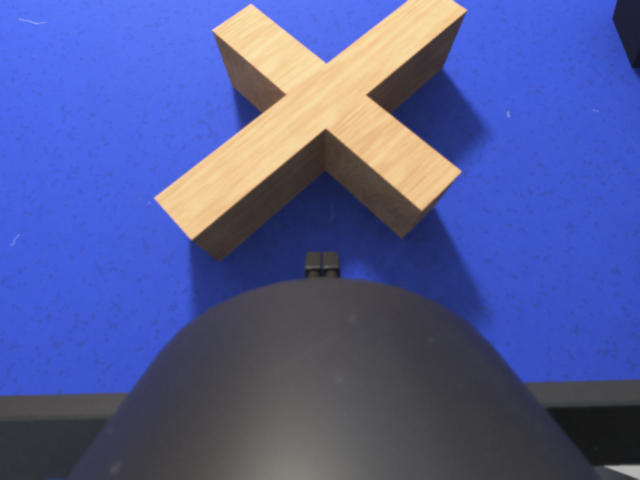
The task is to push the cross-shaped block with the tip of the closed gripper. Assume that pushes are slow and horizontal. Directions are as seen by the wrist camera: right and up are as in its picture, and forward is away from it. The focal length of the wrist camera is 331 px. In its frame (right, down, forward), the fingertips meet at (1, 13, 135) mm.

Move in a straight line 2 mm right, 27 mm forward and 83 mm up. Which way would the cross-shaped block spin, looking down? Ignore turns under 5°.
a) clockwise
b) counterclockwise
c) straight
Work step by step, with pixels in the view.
The push goes from (322, 270) to (327, 95).
In the view, it goes mostly up.
The center of mass is at (326, 120).
The push's line passes through the center of mass.
Pushing up, through the center of mass, slides it with almost no turn.
Answer: c

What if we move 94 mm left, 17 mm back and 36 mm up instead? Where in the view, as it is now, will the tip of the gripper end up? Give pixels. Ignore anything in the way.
(57, 174)
